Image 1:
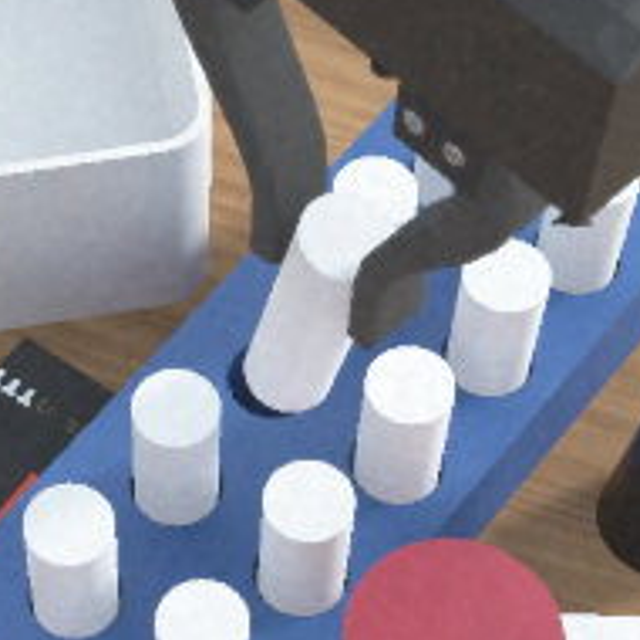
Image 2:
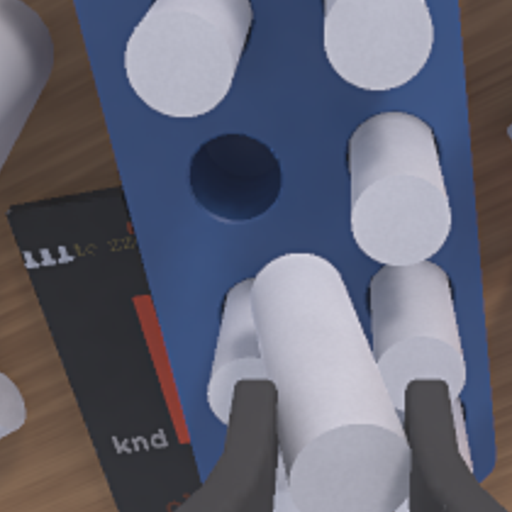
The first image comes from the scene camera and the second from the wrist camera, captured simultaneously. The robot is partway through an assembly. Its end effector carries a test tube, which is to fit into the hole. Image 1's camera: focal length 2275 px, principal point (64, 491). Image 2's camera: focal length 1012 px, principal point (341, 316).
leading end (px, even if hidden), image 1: (287, 373)
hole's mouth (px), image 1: (272, 377)
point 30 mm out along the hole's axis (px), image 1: (277, 300)
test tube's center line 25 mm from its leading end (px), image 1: (312, 317)
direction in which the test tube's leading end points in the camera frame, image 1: [-0.09, 0.37, 0.92]
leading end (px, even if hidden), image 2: (296, 294)
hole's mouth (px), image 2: (235, 179)
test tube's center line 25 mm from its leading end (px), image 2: (317, 361)
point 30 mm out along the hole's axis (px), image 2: (220, 241)
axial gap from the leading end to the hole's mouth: 30.4 mm
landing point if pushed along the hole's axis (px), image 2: (302, 226)
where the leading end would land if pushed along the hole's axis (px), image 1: (281, 448)
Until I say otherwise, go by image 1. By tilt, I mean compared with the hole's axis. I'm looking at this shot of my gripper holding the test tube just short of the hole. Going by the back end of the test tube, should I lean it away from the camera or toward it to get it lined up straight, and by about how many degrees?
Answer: Away from the camera, 5°
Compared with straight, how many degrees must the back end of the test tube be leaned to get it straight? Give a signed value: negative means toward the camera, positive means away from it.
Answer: +5°
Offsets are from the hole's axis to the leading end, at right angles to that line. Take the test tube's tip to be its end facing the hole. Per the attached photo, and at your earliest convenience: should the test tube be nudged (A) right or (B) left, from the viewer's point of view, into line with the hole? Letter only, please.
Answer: B
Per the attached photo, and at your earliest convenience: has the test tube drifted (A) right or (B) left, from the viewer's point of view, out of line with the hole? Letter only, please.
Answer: A
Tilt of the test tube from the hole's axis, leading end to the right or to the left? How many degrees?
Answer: 9° left
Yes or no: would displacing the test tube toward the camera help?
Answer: No
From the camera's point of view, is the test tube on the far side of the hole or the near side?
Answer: The near side
